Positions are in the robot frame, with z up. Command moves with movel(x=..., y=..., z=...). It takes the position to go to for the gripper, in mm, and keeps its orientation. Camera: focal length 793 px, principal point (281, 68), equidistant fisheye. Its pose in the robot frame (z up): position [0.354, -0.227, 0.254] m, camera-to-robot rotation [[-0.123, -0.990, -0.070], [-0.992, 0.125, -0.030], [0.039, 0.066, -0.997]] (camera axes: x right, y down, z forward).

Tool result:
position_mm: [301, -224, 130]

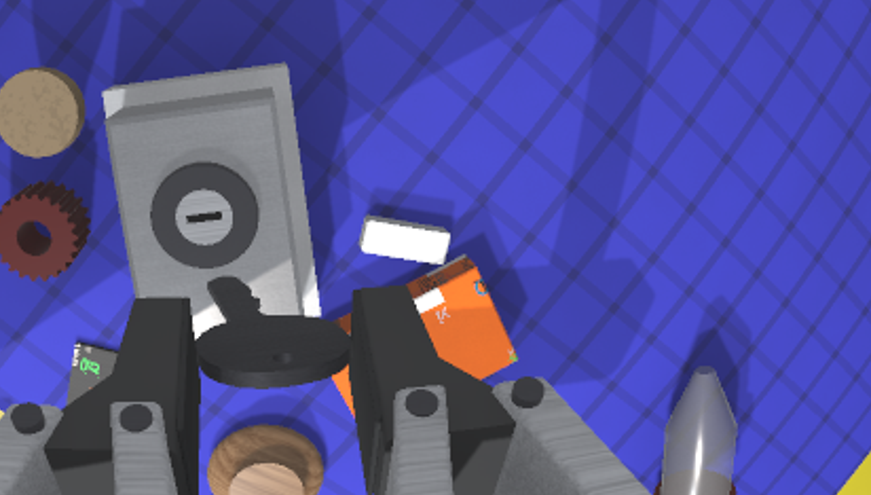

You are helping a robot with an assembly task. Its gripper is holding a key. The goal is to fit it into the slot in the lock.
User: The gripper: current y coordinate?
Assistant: -224 mm

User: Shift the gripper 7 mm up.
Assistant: movel(x=301, y=-224, z=137)
